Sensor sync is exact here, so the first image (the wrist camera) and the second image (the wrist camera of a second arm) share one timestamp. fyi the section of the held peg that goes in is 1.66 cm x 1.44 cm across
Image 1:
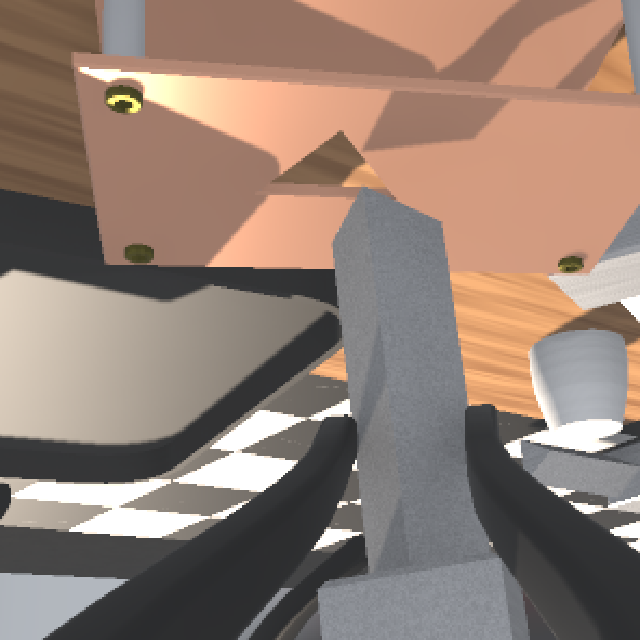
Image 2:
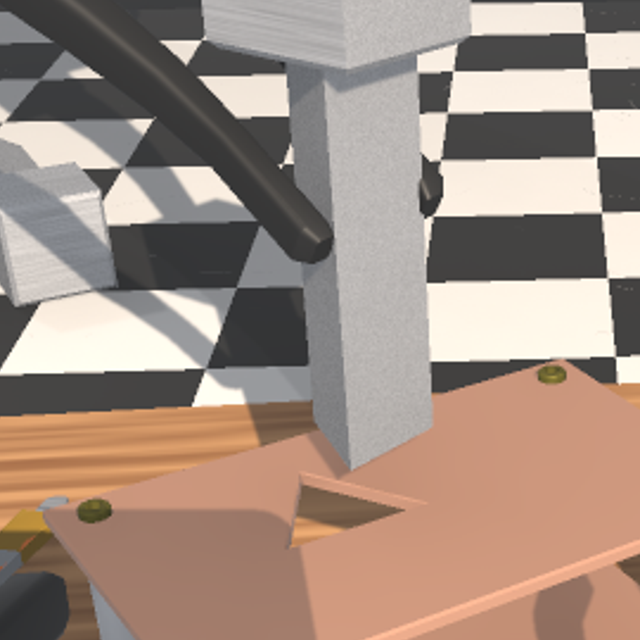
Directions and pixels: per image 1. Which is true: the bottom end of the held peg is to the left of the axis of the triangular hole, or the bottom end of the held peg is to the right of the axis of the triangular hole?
Right
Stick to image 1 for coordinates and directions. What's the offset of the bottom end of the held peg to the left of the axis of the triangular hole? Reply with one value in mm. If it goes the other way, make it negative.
-6.4
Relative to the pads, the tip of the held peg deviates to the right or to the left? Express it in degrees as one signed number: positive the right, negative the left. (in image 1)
-4
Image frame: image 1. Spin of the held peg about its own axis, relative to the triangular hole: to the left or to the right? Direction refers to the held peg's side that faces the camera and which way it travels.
Left
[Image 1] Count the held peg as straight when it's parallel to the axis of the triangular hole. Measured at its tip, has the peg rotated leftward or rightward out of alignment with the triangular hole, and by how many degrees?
Leftward, 3°
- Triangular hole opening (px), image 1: (331, 176)
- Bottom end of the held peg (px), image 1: (379, 217)
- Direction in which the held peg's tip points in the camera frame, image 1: [-0.16, -0.94, 0.31]
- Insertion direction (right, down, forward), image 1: [-0.11, -0.94, 0.31]
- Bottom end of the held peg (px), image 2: (366, 439)
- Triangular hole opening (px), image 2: (337, 507)
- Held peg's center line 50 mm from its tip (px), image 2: (342, 68)
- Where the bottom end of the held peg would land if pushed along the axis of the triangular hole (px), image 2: (371, 487)
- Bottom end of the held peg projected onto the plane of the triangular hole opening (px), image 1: (375, 170)
